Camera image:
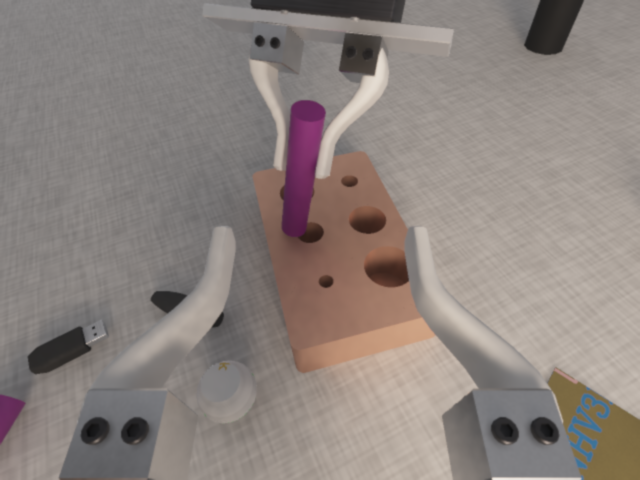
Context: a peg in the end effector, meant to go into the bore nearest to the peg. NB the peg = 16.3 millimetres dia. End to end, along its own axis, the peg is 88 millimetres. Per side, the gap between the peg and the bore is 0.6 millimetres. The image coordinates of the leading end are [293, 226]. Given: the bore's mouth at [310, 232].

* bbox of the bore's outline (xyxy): [296, 222, 323, 243]
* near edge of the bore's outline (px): [311, 242]
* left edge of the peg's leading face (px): [281, 227]
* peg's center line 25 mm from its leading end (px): [297, 201]
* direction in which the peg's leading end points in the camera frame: [-0.13, 0.58, 0.81]
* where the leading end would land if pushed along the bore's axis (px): [294, 228]
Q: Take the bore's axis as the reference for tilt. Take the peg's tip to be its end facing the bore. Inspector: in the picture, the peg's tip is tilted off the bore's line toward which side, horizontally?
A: Left
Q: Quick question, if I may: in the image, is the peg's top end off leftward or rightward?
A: It is off 9.2° rightward.
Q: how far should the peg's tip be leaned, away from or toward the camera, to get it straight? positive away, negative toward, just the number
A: -4.4°
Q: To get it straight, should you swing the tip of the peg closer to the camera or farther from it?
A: closer
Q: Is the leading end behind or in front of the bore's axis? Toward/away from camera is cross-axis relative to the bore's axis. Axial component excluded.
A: behind
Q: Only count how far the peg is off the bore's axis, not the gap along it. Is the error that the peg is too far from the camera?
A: Yes
